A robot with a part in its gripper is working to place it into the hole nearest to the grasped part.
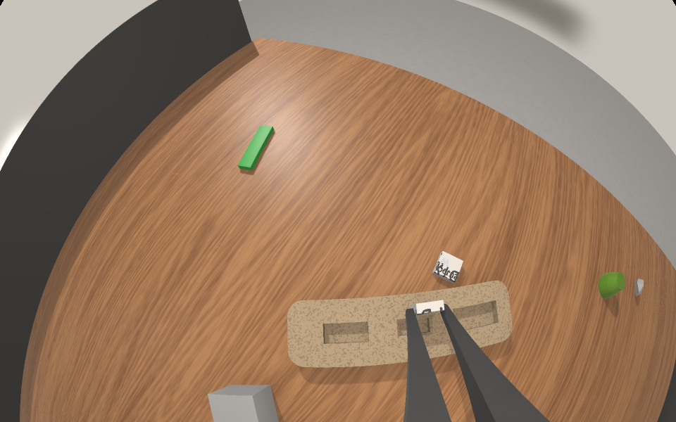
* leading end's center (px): (422, 309)
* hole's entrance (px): (415, 326)
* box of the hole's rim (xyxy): [399, 317, 430, 336]
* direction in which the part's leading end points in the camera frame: [0.07, 0.46, 0.89]
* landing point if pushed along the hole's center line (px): (422, 309)

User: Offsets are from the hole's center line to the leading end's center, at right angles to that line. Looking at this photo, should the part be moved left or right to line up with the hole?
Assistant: It should be moved left.

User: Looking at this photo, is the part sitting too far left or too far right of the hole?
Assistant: It's sitting too far right.

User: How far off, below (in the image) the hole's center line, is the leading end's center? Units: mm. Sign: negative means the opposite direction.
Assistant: -12
